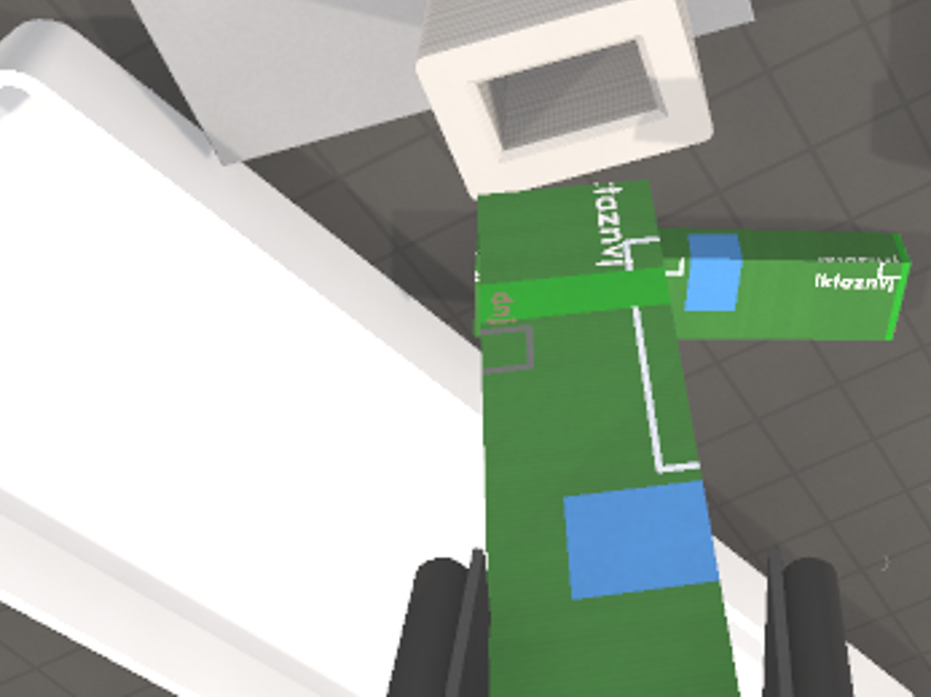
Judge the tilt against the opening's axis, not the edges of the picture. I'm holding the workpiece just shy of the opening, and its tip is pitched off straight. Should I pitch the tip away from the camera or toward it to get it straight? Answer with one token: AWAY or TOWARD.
AWAY
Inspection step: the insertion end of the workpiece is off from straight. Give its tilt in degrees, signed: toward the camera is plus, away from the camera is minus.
9°
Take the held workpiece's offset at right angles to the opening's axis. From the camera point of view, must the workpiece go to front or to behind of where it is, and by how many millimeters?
To front, 2.0 mm
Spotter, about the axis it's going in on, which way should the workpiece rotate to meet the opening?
Counterclockwise
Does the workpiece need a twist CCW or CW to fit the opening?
It needs a 14° twist CCW.
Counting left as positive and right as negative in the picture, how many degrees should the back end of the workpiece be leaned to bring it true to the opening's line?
3°
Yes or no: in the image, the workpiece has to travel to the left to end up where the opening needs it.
No
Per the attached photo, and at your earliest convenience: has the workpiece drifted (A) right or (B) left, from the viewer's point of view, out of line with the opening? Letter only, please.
B
